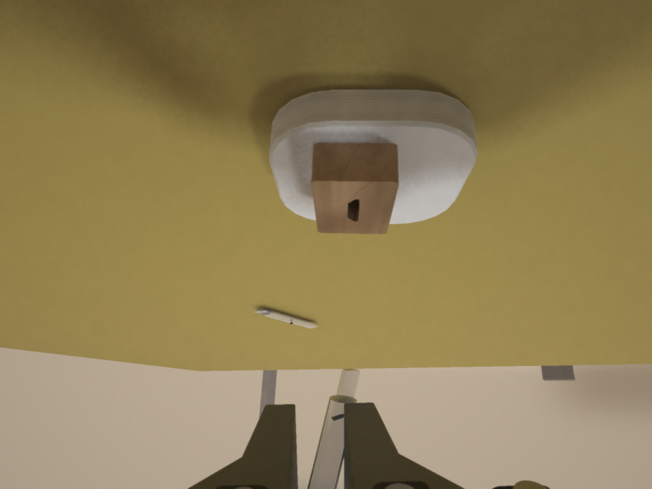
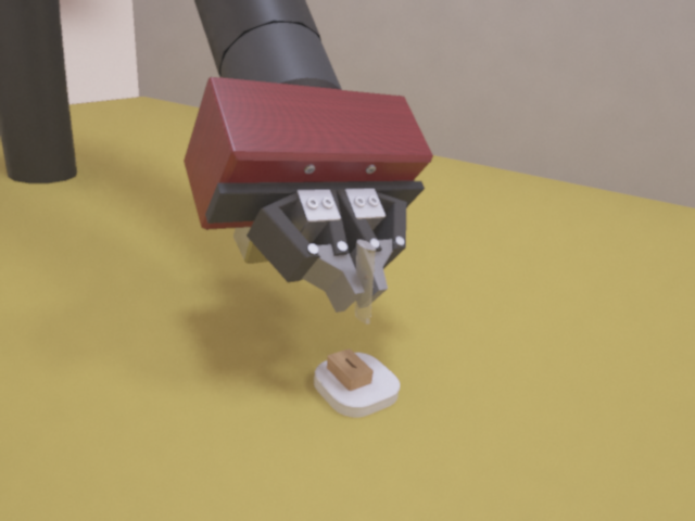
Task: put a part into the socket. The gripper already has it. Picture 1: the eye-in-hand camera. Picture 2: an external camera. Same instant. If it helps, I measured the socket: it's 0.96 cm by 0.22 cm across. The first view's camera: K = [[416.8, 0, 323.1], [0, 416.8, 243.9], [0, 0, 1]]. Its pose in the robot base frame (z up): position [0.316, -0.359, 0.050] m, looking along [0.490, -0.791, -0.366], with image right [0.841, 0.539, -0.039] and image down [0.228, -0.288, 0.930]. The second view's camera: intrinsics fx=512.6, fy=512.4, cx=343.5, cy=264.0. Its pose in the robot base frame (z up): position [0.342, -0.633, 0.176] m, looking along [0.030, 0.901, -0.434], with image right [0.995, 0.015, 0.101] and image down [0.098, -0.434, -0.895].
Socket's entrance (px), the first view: (353, 210)
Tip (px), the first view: (350, 369)
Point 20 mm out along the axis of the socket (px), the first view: (351, 314)
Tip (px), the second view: (361, 320)
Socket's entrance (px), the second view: (350, 363)
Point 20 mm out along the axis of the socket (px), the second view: (354, 331)
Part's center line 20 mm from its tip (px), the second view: (363, 291)
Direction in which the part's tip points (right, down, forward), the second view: [-0.02, 0.75, 0.66]
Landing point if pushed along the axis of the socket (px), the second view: (355, 368)
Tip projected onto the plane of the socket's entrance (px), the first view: (352, 220)
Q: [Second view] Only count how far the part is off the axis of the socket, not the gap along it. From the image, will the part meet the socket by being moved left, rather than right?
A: Yes
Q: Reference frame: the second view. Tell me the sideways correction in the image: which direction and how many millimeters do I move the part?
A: Left, 3 mm
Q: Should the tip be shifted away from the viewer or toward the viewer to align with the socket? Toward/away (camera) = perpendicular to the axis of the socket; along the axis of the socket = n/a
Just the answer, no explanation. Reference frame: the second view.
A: Away
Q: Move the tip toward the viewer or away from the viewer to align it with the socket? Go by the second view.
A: Away
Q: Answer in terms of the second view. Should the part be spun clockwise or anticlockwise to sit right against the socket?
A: clockwise
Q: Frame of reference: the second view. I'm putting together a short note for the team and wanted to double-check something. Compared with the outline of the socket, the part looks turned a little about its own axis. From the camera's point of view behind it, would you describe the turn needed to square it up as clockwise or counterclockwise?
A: Clockwise
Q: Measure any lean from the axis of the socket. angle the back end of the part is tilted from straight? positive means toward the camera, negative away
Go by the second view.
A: +16.2°
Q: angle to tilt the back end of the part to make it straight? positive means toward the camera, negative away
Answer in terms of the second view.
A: -16.2°
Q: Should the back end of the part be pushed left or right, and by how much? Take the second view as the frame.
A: Right, 3.1°
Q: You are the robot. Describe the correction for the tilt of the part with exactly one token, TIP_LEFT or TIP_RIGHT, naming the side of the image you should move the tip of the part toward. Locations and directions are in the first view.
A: TIP_LEFT
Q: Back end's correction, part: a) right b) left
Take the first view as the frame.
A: a
